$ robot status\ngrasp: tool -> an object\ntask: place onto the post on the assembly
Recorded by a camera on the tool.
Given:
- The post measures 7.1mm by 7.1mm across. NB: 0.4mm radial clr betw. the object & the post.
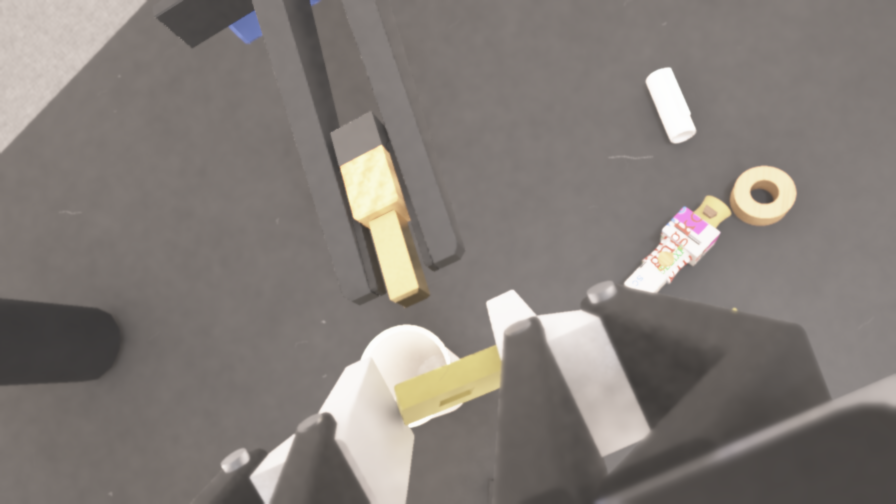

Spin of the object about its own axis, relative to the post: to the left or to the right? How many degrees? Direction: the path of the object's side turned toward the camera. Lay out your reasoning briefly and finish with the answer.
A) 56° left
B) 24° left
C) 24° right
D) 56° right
Across its leading end, its midline runs from [395, 396] to [497, 355]
Matched to the post, that would run from [400, 398] to [496, 351]
So it's rolled about 24° to the right
=> C
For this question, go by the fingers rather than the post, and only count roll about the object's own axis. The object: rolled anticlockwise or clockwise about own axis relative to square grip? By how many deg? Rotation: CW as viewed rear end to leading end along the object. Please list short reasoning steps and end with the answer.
Across its leading end, its midline runs from [395, 396] to [497, 355]
Square in the fingers, that would run from [398, 398] to [497, 352]
So it's rolled about 17° clockwise
=> 17° clockwise
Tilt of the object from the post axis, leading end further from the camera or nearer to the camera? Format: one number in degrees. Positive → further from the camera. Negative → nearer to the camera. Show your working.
If it were straight, the object would be seen about 76° from end-on
It's seen about 80° from end-on
Its rear end leans 80 - 76 = 4° further from the camera, so its leading end points nearer to the camera
=> -4
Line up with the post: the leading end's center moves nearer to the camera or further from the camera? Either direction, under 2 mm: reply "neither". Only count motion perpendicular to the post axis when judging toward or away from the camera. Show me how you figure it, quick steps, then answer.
Leading end at [447, 375], post at [411, 300]
Gap along the axis ≈ 17.5 mm
Pushed straight on, it lands at [425, 304]
Its miss has a component of 8.7 px further from the camera
Scale that way ≈ 1.59 px/mm
Offset = 8.7 / 1.59 = 5.5 mm
=> Nearer
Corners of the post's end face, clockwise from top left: [395, 302], [417, 292], [427, 298], [406, 307]
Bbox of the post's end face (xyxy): [395, 292, 427, 307]
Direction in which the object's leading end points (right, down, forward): [-0.37, -0.85, 0.37]
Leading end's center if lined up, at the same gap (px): [433, 373]
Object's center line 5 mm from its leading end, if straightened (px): [454, 397]
